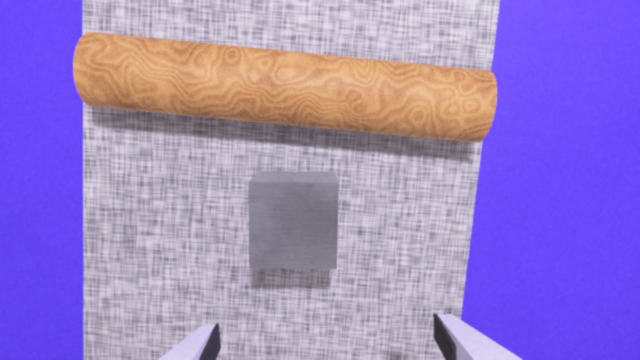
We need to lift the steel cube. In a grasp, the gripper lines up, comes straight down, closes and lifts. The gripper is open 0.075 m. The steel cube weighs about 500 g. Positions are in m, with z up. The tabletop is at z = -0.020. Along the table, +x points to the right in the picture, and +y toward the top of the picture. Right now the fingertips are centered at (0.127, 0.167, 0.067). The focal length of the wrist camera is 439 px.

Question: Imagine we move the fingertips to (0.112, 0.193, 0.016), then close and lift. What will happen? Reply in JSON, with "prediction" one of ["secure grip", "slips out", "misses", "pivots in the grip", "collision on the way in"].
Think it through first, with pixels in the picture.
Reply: Open fingertips: (209, 228) and (373, 220)
Their height above the table: 0.036 m
Way in: clear.
The fingers overlap it by 0.004 m from their tips.
Width at the pads: 0.040 m
Once gripped, the pads press on it head-on.
Weight: about 500 g
Center of mass: (295, 216), 0.000 m horizontally from the middle of where it's gripped
The pads can hold that.
Answer: {"prediction": "secure grip"}

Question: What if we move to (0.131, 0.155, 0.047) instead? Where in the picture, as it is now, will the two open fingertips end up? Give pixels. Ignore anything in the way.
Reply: (242, 338) and (429, 329)

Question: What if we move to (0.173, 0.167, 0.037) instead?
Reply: (345, 300) and (523, 291)
